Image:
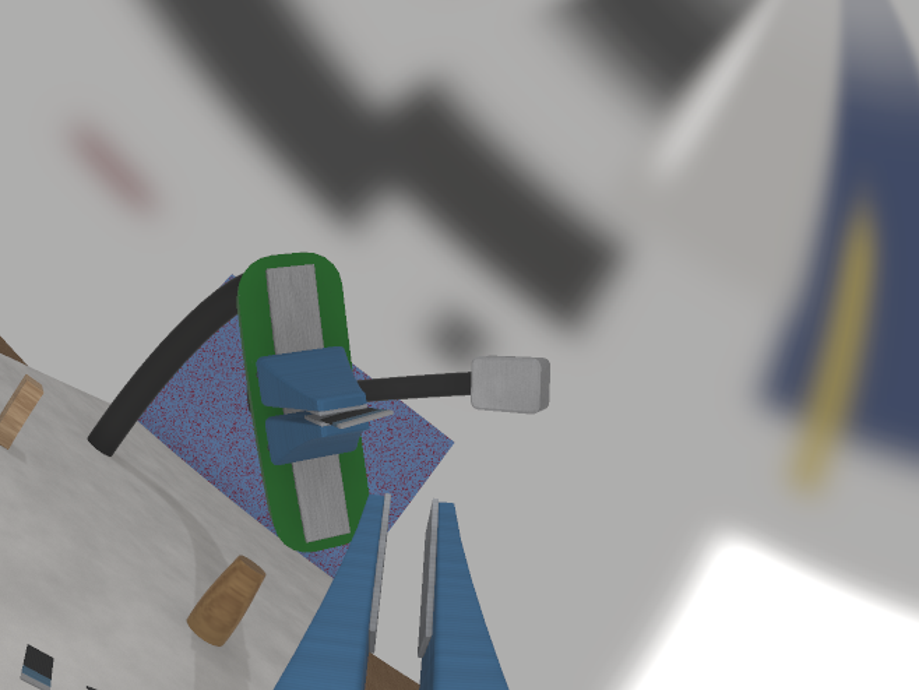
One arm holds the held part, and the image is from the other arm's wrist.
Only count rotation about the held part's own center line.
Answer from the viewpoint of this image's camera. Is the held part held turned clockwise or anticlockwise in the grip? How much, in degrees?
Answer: anticlockwise, 6°
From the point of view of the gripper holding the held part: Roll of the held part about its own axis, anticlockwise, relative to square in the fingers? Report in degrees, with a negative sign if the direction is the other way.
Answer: -6
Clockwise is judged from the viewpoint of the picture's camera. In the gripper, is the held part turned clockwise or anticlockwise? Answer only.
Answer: anticlockwise
